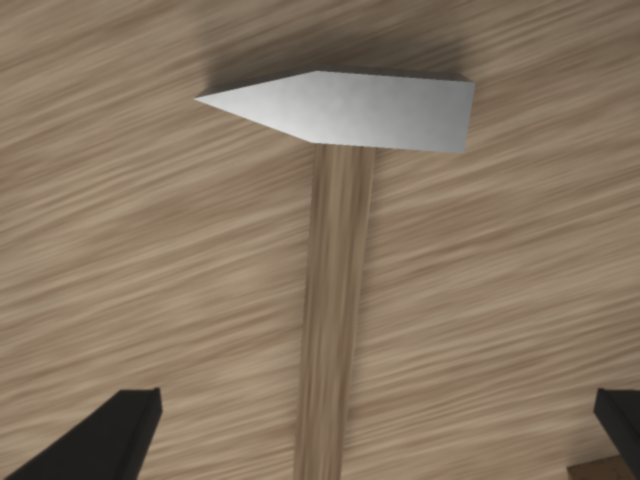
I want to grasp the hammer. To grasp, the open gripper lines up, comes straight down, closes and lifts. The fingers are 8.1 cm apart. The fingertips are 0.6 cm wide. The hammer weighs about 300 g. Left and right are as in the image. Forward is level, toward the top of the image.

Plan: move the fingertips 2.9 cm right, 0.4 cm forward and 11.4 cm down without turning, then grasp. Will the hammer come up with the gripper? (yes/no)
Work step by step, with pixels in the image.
Open fingertips: [320, 192] and [547, 192]
Their height above the table: 0.9 cm
Way in: a finger hits the hammer at [317, 206].
Answer: no

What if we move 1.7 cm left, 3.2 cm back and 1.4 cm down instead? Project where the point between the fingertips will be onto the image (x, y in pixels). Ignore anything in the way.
[294, 477]

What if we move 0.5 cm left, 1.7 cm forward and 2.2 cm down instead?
[350, 267]

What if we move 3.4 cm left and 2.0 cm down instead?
[214, 341]
